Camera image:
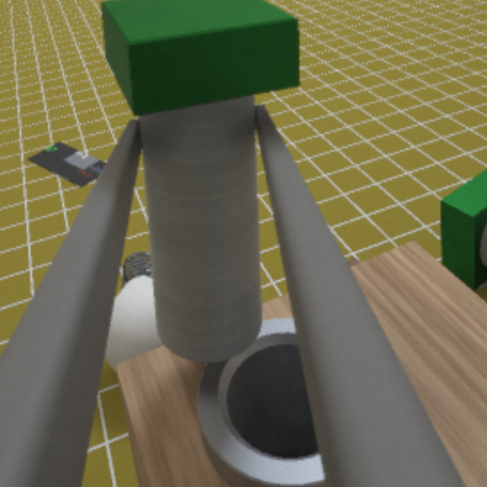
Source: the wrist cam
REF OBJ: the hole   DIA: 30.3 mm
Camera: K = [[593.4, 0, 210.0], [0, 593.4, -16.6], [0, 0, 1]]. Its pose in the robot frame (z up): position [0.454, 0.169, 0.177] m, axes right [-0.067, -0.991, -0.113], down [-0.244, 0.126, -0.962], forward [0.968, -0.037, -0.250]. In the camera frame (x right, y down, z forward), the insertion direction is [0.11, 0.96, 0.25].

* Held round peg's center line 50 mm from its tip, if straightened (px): [186, 157]
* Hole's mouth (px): [286, 389]
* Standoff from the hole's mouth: 8.2 mm
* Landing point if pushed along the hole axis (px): [213, 349]
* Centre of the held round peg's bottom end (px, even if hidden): [209, 324]
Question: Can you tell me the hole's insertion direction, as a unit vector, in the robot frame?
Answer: [0.00, 0.00, -1.00]
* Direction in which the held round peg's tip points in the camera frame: [0.05, 0.97, 0.22]
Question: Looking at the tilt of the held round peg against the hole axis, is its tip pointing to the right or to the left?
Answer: Left
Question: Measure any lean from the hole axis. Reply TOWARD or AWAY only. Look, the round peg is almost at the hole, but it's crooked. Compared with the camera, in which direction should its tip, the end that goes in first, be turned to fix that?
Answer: AWAY
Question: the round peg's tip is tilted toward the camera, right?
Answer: yes
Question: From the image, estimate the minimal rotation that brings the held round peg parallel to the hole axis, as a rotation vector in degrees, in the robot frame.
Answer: [-4, -2, 0]
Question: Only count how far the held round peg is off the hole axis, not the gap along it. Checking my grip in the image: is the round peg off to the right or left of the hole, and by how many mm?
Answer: Left, 17.6 mm
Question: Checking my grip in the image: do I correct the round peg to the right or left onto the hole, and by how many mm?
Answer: Right, 17.6 mm
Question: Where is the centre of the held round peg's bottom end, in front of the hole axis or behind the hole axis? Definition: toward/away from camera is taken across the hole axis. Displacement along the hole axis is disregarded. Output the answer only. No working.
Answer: Behind
